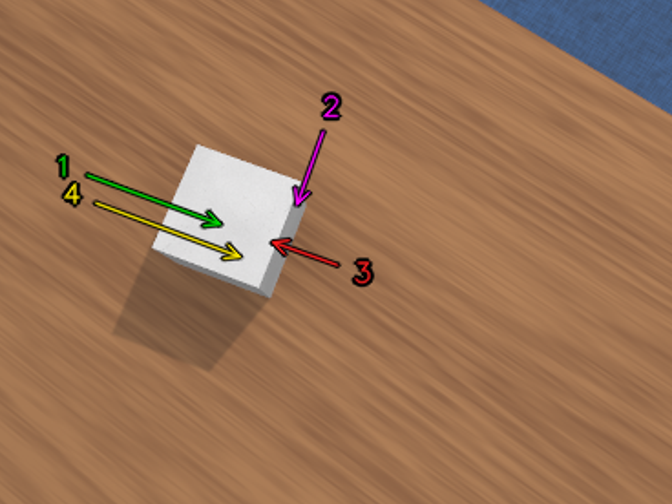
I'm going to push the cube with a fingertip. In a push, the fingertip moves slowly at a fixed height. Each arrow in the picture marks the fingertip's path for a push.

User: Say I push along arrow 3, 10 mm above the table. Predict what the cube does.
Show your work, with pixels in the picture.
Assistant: The push goes from (337, 265) to (273, 242).
In the picture, it goes mostly left.
The center of mass is at (235, 225). Projected to the push's height, it's at (239, 230).
The push's line passes through the center of mass.
Pushing left, through the center of mass, slides it with almost no turn.
Answer: It slides along with almost no turn.
